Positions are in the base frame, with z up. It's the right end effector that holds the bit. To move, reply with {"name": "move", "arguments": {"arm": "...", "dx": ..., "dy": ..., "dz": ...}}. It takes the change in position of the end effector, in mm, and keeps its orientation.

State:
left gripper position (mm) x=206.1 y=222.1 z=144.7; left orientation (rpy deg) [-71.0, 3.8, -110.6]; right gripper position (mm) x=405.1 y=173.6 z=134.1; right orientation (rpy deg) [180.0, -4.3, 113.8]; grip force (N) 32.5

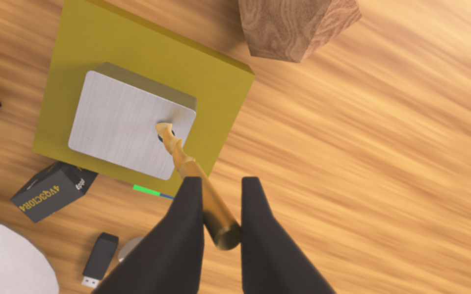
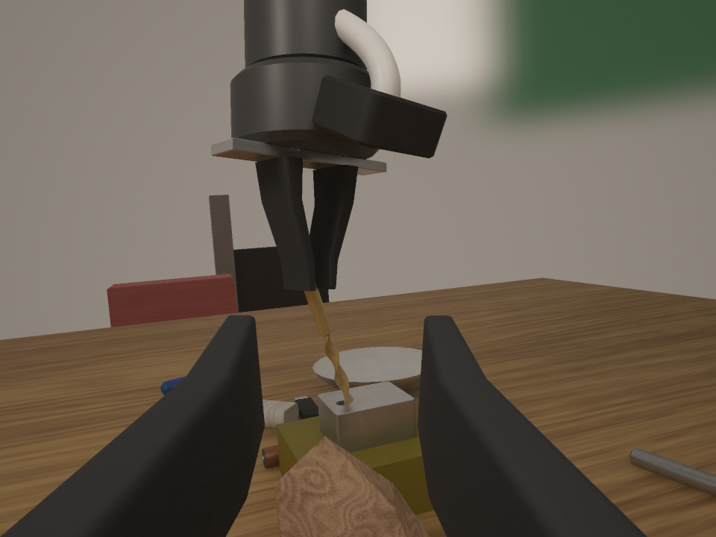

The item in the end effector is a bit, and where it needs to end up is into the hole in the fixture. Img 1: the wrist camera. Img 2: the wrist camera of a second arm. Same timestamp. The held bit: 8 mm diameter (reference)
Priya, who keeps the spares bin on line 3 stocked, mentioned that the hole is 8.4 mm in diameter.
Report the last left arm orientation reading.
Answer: [-71.0, 3.8, -110.6]
